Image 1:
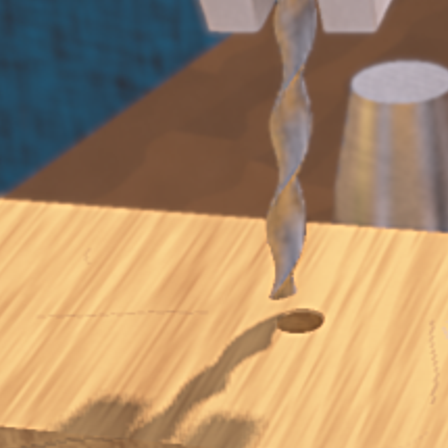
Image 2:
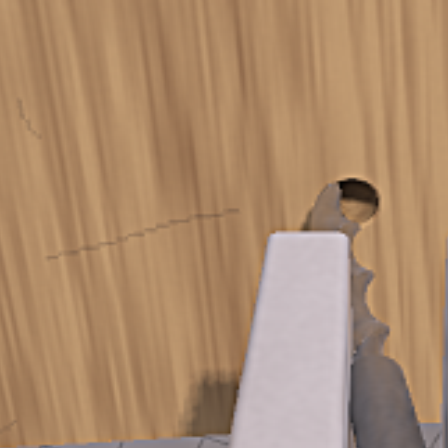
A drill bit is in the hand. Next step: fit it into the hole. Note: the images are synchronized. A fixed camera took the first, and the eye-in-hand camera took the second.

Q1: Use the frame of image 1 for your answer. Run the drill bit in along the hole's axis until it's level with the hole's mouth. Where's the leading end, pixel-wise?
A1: [284, 312]

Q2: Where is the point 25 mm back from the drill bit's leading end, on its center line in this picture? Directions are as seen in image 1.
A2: [294, 40]

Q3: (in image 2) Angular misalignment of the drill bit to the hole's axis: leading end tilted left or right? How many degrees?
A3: Left, 4.0°

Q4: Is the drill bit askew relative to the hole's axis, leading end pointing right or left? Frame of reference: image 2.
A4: Left

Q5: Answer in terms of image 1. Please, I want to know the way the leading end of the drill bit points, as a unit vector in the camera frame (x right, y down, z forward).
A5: [-0.06, 0.90, 0.43]

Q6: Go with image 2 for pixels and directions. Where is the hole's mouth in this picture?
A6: [352, 204]

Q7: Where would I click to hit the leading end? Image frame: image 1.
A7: [283, 294]

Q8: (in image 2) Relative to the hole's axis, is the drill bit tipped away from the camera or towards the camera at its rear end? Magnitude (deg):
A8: Towards, 10.0°

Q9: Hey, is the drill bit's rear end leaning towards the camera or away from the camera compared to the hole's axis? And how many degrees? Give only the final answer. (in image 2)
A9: Towards, 10.0°

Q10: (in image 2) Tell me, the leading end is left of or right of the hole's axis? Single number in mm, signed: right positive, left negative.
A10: -1.9

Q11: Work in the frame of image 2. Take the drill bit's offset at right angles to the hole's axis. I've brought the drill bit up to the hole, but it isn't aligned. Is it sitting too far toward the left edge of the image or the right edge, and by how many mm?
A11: The left edge, 1.9 mm

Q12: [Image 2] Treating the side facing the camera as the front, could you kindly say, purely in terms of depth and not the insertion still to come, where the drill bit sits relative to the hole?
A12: In front of it

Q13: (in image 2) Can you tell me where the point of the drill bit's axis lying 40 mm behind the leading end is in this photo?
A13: [385, 426]

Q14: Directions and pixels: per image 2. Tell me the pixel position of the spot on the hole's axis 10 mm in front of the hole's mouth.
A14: [357, 268]

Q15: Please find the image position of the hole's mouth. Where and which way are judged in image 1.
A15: [299, 320]

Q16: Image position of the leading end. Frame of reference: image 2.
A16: [328, 204]

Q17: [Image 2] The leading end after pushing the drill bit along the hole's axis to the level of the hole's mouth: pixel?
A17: [327, 192]
